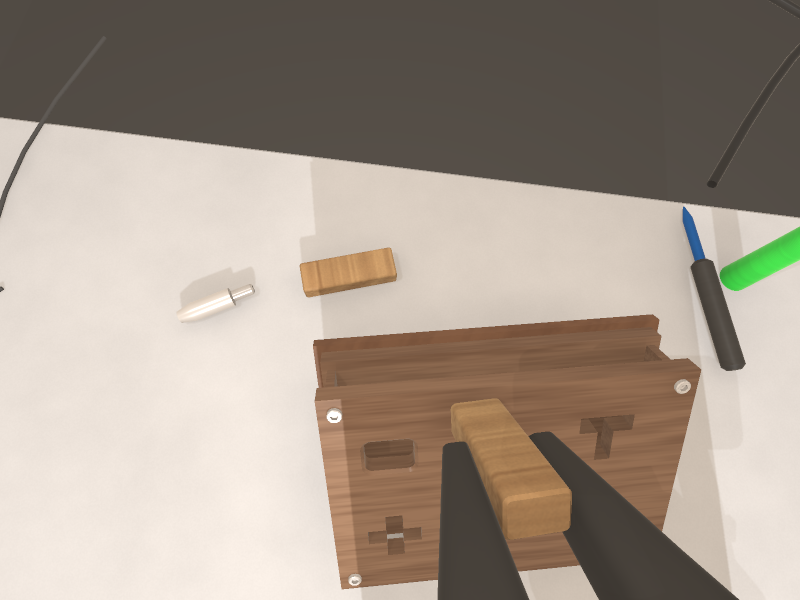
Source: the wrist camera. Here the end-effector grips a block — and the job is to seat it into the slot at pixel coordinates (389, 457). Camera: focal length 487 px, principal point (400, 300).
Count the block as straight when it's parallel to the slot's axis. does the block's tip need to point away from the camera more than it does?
no
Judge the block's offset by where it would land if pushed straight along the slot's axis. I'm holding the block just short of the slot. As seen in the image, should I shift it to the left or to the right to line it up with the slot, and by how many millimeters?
To the left, 29.0 mm
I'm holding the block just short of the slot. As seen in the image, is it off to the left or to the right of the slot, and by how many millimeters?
To the right, 29.0 mm
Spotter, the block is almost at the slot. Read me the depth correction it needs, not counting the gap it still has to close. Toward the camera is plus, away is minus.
-14.7 mm
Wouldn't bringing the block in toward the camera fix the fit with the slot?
No
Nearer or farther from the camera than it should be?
nearer
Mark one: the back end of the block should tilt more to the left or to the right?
left
